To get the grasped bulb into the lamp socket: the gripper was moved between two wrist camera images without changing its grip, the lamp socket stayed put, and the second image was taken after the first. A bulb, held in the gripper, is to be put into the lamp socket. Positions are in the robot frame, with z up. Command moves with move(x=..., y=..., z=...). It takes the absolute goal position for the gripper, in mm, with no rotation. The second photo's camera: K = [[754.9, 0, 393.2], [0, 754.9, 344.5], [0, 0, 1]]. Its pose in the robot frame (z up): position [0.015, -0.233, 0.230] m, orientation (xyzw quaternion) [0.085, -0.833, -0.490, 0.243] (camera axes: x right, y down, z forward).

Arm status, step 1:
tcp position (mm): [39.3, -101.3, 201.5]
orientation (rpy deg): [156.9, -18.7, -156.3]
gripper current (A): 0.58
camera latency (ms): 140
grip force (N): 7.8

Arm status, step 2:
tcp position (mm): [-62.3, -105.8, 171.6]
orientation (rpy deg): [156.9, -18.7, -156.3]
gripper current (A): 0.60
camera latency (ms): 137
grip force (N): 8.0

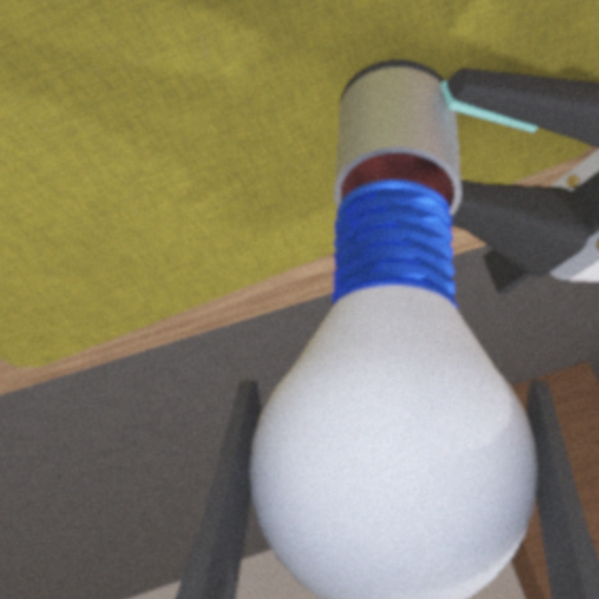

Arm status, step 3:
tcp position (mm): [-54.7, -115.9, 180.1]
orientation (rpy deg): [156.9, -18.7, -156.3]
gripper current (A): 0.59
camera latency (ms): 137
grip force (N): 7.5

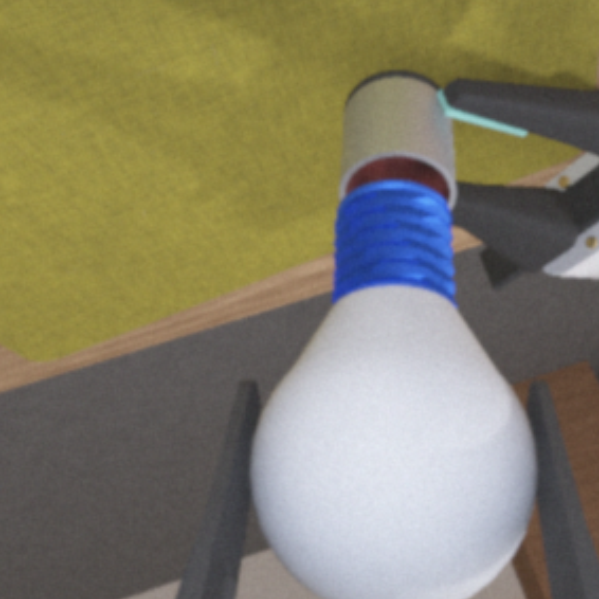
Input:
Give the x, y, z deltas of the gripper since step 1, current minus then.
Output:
[-94.0, -14.6, -21.4]
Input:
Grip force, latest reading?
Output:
7.5 N
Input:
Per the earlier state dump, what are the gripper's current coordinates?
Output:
[-54.7, -115.9, 180.1]
